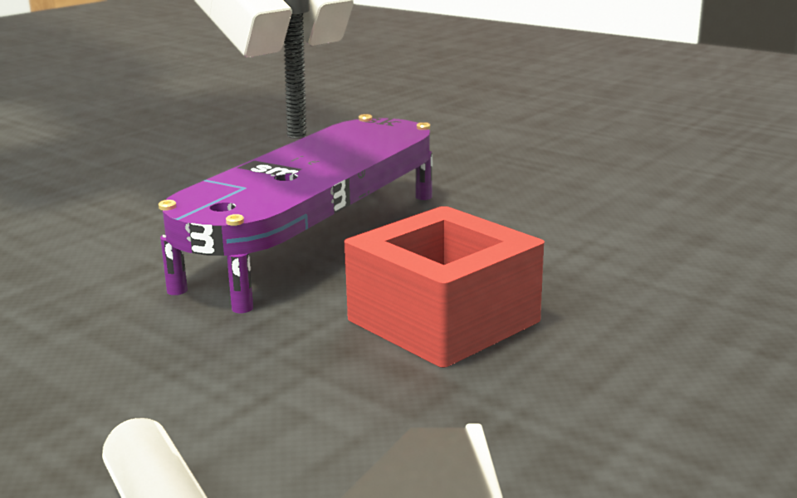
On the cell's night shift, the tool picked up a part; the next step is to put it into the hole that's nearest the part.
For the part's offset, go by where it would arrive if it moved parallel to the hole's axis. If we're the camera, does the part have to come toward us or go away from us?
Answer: away from us
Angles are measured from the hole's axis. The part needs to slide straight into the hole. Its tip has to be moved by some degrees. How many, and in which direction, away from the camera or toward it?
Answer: 5 degrees, toward the camera.
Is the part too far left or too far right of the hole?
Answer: right
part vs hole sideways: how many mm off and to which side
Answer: 3.4 mm, right
